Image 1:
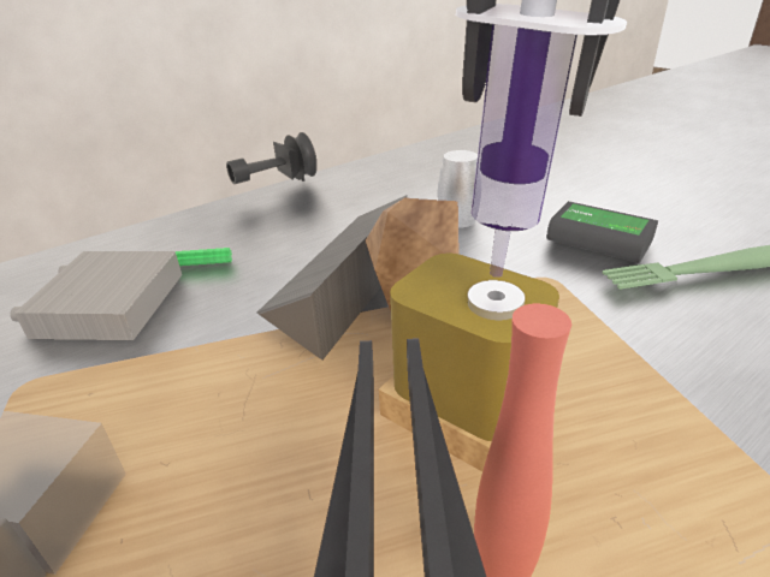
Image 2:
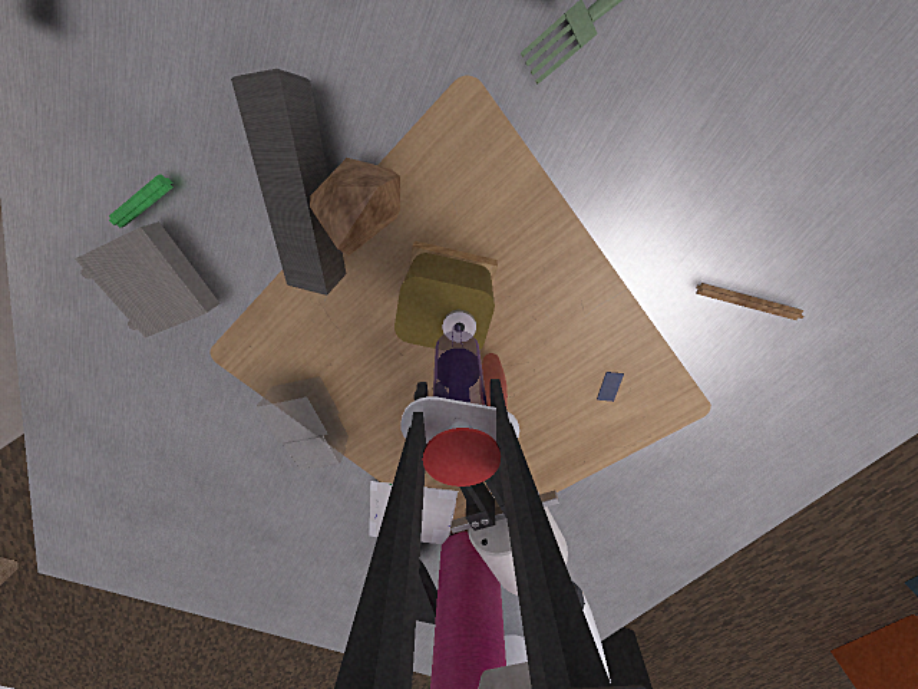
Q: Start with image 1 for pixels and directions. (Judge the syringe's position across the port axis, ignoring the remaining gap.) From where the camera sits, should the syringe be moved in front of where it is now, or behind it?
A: in front
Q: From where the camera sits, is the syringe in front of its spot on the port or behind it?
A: behind
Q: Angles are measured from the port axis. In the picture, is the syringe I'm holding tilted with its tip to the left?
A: Yes
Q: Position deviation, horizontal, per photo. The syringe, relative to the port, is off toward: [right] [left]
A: Left
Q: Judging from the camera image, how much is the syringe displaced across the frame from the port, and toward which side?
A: 0.8 mm toward the left
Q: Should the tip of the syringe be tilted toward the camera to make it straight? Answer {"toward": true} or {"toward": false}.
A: {"toward": true}
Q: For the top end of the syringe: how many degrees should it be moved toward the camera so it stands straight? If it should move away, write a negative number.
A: -2°
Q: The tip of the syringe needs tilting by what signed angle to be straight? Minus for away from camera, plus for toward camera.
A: +2°
